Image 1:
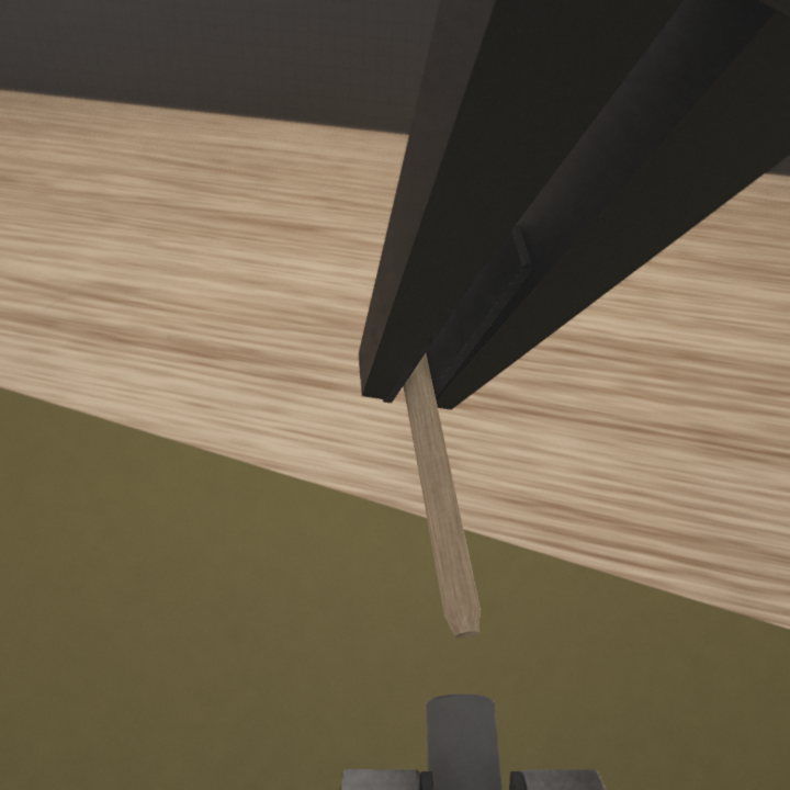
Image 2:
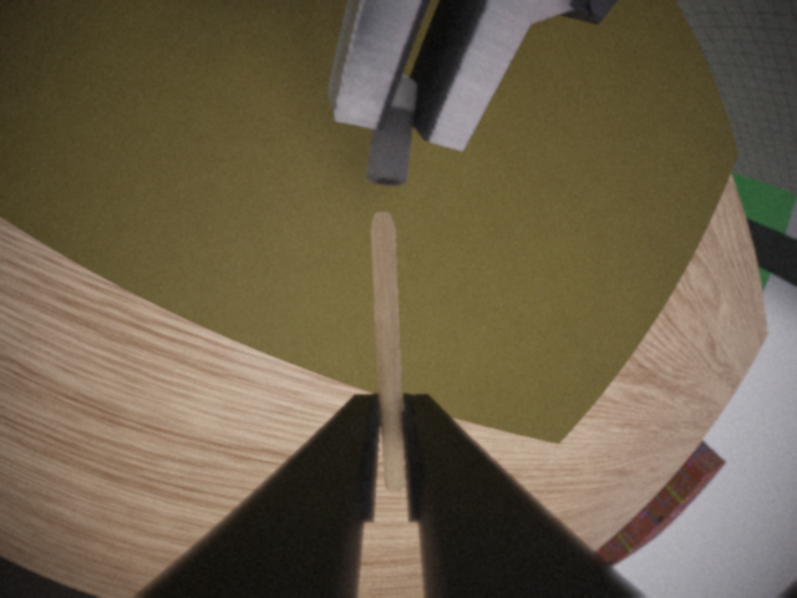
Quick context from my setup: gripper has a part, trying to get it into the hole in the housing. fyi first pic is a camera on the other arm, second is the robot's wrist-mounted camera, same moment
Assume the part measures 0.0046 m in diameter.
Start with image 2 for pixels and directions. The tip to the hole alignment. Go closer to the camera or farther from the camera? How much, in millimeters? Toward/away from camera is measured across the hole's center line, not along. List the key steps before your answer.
Image 2: tip at [382, 213], hole at [386, 181]
Image 1: tip at [466, 634], hole at [459, 701]
Let g be the gap along the axis, d the offset away from image 2's camera, and s the offset to the right in image 2
s ≈ -0.1 mm
In image 2 it looks 6.2 mm out along the axis: 0.97 g + 0.23 d = 6.2
In image 1 it looks 1.3 mm across the axis (right is positive): -0.43 d - 0.9 s = 1.3
Solving: g = 7.1 mm, d = -2.8 mm
=> 2.8 mm farther
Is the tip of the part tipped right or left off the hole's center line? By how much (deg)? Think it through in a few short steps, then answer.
Tip at [382, 213]
50 mm back along its center line: [393, 452]
If it were straight, that would be at [358, 451]
The difference has a component of 34.4 px right
At about 4.64 px/mm, that's 34.4 / 4.64 = 7.4 mm
Its tail end leans asin(7.4 / 50) = 9° that way, so its tip points left
=> 9° left
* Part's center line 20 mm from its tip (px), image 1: [438, 490]
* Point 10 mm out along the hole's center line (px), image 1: [455, 618]
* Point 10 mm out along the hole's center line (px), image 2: [381, 229]
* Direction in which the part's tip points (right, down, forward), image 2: [-0.04, -1.00, -0.07]
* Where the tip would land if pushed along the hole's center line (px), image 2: [386, 178]
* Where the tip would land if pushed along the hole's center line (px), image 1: [470, 695]
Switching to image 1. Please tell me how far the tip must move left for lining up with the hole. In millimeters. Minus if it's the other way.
1.3
